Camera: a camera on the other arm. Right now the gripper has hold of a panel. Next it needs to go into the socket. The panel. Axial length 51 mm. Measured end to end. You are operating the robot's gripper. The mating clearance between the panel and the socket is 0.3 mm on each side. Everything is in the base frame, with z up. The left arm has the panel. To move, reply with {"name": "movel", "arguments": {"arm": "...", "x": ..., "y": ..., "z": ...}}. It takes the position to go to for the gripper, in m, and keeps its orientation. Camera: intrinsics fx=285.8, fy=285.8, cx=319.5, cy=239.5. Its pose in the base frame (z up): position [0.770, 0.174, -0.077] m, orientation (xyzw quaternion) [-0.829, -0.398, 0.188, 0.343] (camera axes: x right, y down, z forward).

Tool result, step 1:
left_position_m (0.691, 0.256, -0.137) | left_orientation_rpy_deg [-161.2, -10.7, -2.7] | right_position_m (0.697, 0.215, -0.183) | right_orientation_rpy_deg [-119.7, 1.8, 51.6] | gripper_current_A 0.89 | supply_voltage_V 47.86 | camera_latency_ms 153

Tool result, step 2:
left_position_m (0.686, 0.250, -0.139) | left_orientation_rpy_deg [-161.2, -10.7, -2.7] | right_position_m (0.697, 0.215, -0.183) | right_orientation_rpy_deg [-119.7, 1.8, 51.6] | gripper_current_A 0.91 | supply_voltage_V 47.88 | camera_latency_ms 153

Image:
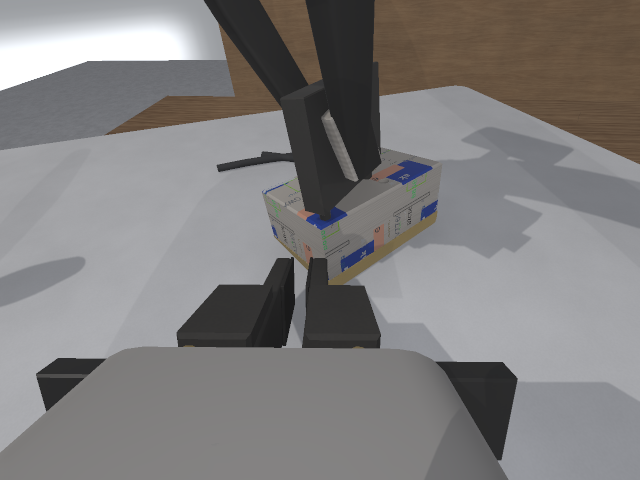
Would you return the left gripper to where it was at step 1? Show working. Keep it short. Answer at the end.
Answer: Now at (0.686, 0.250, -0.139)
Move by (0.005, 0.006, 0.002)
x: 0.686 + 0.005 = 0.691
y: 0.250 + 0.006 = 0.256
z: -0.139 + 0.002 = -0.137
Answer: {"name": "movel", "arguments": {"arm": "left", "x": 0.691, "y": 0.256, "z": -0.137}}
